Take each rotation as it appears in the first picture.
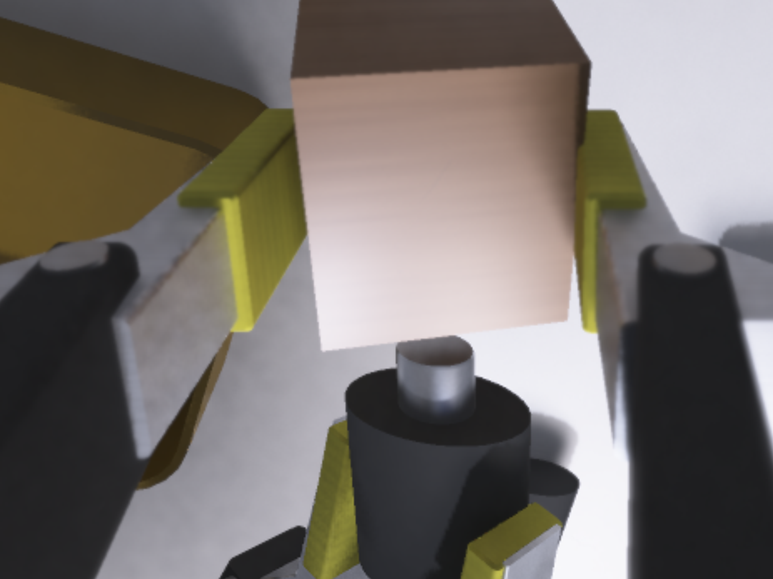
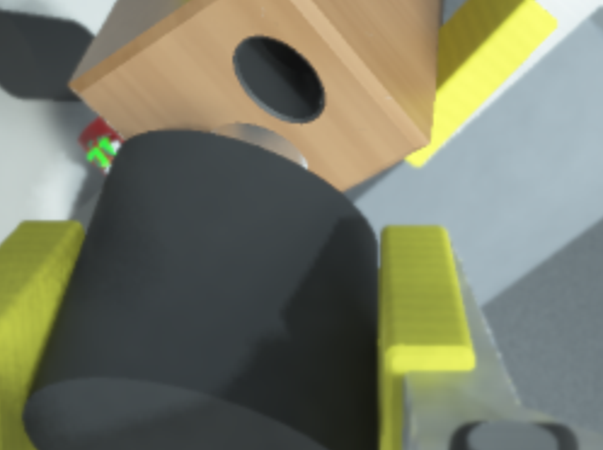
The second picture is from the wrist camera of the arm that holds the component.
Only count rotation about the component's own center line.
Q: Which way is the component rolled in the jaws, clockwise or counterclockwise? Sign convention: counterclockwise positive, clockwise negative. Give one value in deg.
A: 28.3
